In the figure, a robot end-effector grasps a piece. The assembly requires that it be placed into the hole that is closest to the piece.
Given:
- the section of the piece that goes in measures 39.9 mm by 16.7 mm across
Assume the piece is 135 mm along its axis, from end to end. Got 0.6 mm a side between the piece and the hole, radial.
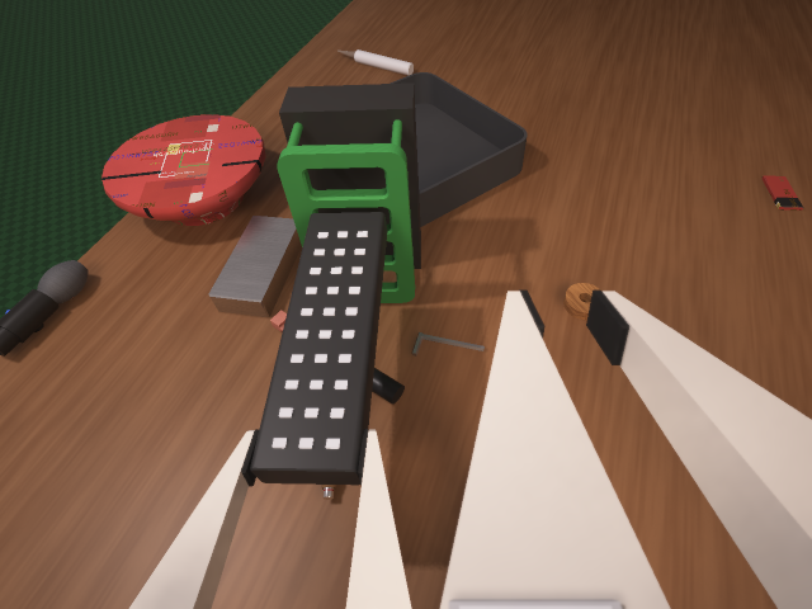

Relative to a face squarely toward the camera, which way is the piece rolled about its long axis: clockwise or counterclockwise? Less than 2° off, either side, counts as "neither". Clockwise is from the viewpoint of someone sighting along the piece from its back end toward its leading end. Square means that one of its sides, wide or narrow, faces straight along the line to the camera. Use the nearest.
Counterclockwise
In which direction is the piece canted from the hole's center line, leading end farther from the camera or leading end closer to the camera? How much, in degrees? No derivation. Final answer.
Closer, 1°
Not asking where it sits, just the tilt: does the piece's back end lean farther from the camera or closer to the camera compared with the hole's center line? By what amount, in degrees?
Farther, 1°
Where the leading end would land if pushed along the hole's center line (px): (351, 213)
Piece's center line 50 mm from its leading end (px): (337, 296)
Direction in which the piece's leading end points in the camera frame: [0.04, -0.80, 0.60]
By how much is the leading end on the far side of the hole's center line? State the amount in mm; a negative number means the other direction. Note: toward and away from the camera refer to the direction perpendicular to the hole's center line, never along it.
-5.8
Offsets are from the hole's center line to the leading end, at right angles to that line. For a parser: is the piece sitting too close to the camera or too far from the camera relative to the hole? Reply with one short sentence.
It is too close to the camera.
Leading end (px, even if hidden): (349, 223)
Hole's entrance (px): (353, 221)
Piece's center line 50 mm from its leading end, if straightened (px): (338, 295)
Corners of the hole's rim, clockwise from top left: (313, 210), (388, 208), (391, 233), (320, 234)
